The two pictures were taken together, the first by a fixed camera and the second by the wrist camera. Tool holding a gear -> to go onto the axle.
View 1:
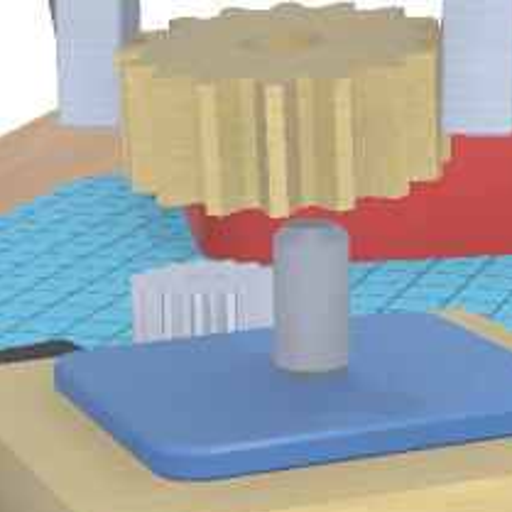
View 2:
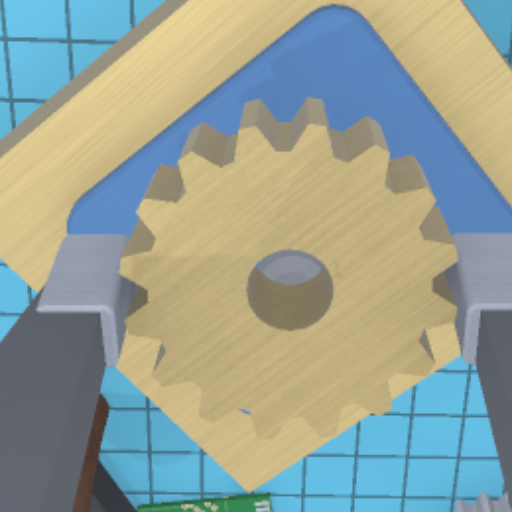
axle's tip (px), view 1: [310, 223]
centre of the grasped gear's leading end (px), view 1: [286, 164]
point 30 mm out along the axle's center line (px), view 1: [309, 27]
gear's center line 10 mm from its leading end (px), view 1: [283, 98]
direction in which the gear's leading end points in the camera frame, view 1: [0.07, 0.88, 0.47]
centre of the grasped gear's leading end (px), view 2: [290, 248]
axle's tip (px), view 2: [292, 292]
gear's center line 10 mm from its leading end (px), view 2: [290, 270]
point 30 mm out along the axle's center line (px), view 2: [293, 388]
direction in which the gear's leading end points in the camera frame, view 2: [-0.02, -0.35, 0.94]
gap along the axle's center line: 11.7 mm
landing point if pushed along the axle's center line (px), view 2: [290, 217]
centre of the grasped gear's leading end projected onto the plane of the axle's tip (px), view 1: [287, 242]

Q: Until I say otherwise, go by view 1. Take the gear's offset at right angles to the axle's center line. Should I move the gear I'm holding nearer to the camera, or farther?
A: I should move it farther.

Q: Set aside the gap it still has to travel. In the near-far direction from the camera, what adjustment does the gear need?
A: Move it farther from the camera.

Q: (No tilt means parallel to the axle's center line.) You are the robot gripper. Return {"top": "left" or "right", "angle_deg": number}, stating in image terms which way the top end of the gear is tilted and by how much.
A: {"top": "left", "angle_deg": 1.7}

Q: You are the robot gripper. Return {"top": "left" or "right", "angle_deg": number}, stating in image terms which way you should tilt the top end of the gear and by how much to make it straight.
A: {"top": "right", "angle_deg": 1.7}

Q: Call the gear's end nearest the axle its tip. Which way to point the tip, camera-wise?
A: Toward the camera.

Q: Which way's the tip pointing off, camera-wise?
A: Away from the camera.

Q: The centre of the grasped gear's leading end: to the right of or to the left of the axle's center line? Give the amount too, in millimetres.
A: 3.6 mm left

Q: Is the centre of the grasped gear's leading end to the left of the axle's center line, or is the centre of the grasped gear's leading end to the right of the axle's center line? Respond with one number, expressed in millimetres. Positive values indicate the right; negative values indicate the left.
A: -3.6
